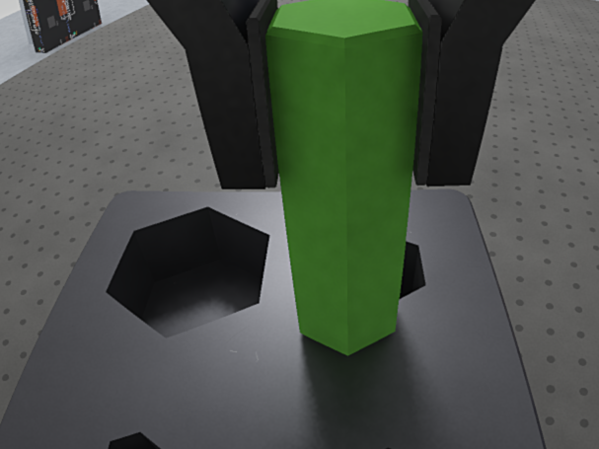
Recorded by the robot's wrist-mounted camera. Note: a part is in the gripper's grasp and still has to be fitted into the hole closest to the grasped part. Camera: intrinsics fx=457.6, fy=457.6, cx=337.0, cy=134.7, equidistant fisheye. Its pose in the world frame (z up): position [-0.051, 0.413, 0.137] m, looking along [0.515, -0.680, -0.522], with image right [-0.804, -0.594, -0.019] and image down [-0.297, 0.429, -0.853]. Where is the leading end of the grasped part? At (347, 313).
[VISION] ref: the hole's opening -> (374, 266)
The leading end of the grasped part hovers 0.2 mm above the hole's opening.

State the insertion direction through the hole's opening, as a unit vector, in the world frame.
[0.00, 0.00, -1.00]

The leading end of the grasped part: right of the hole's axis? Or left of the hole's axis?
left

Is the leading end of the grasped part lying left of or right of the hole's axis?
left

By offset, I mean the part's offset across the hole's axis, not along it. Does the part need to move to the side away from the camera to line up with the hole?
Yes

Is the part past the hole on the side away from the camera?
No

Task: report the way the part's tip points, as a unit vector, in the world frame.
[0.00, 0.00, -1.00]

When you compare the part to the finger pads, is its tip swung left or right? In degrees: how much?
0°

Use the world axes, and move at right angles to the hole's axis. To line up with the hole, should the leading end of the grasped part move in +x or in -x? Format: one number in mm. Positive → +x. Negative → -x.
3.7
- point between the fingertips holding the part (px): (345, 155)
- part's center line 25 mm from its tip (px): (346, 253)
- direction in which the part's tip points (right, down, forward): [0.02, 0.85, 0.52]
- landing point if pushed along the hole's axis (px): (347, 313)
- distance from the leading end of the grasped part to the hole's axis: 20.3 mm
